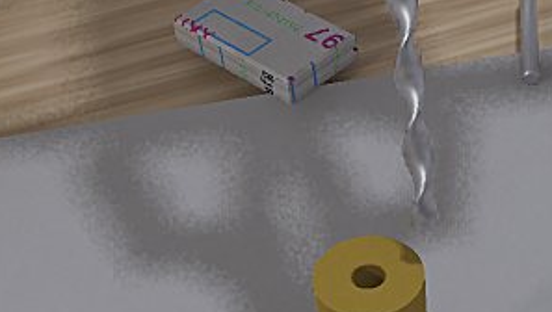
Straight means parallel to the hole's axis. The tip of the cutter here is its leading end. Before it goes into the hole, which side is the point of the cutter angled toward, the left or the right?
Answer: It's angled toward the right.
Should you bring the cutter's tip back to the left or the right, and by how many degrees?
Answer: The left, 2°
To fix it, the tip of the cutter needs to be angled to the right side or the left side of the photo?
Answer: It needs to be angled to the left side.
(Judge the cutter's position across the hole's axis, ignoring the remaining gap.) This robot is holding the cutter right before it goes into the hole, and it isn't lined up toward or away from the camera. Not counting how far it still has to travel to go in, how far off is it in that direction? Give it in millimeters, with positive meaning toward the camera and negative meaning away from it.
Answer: -0.6 mm
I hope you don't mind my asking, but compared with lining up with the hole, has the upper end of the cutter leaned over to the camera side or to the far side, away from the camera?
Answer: Far side
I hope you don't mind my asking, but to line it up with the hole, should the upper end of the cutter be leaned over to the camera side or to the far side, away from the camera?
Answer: Camera side
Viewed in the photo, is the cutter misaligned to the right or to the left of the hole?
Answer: Right
